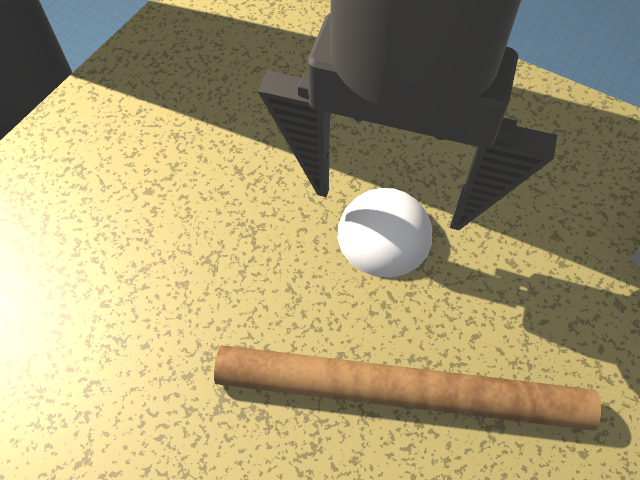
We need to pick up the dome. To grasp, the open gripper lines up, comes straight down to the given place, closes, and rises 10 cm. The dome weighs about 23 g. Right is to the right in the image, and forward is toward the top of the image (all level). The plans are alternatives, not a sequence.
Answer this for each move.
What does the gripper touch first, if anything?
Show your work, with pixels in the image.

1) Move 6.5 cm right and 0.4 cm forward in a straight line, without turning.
Path of the gripper's tip: (388, 209) to (510, 202)
Height above the table: 2.9 cm to 2.9 cm
Nothing is in the way.
Answer: Nothing

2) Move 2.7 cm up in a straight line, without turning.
Path of the gripper's tip: (388, 209) to (393, 179)
Height above the table: 2.9 cm to 5.6 cm
Nothing is in the way.
Answer: Nothing

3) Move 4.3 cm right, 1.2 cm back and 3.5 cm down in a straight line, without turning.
Path of the gripper's tip: (388, 209) to (459, 261)
Height above the table: 2.9 cm to -0.6 cm
After 1.8 cm, a finger hits the dome at (351, 211).
Answer: The dome
